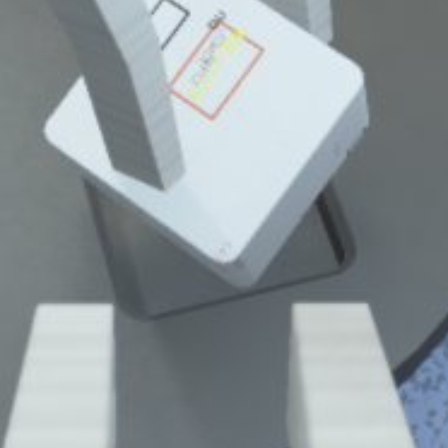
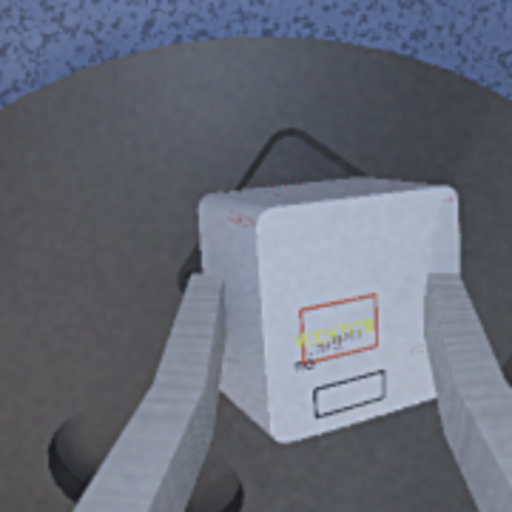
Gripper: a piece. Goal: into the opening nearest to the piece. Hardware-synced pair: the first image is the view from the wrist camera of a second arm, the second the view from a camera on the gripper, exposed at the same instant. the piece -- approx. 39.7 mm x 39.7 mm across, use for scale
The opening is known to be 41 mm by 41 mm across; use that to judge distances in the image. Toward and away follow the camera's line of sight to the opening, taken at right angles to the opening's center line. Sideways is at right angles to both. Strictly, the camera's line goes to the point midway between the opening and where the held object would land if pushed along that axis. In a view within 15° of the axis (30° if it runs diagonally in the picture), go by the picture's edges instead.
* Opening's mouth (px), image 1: (211, 195)
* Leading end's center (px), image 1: (222, 143)
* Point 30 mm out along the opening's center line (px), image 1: (210, 102)
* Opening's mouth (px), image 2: (308, 259)
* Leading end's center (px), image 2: (296, 281)
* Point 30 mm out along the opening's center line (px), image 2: (332, 311)
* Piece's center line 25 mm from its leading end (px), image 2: (362, 309)
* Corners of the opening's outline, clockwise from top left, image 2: (286, 130), (433, 233), (329, 372), (180, 284)
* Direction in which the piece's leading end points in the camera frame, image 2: [-0.48, -0.09, 0.87]
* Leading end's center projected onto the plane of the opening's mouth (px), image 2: (289, 263)
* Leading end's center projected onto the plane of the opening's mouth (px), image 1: (222, 177)
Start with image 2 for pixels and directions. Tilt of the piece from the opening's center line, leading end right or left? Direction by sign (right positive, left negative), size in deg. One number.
-21
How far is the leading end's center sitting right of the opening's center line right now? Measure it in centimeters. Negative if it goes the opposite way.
-0.42
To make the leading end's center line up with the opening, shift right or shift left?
Right
